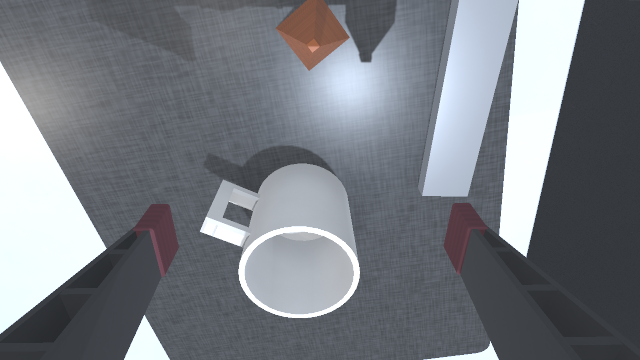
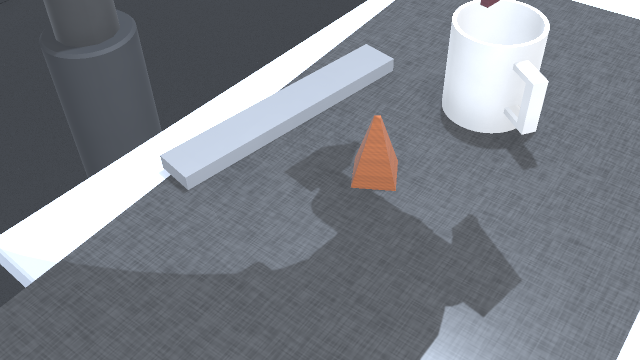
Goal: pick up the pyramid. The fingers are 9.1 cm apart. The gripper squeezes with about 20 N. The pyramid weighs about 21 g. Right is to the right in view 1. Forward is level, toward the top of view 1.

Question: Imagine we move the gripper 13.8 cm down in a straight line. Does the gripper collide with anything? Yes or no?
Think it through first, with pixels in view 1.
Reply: Path of the gripper's tip: (312, 226) to (312, 105)
Height above the table: 14.5 cm to 0.8 cm
Nothing is in the way.
Answer: No
